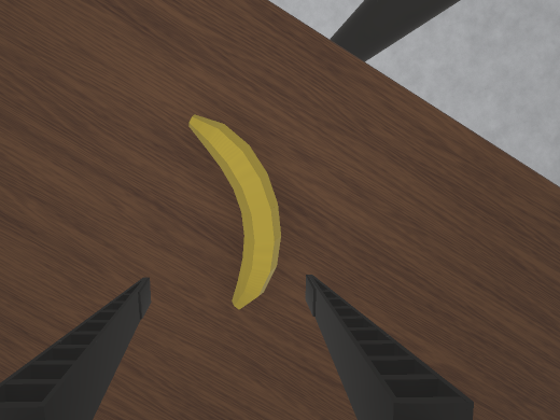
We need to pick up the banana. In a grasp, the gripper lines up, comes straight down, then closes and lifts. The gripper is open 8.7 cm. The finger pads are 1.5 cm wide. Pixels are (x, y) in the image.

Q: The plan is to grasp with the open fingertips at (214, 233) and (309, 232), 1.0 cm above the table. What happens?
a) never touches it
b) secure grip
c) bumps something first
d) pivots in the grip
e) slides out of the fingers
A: b
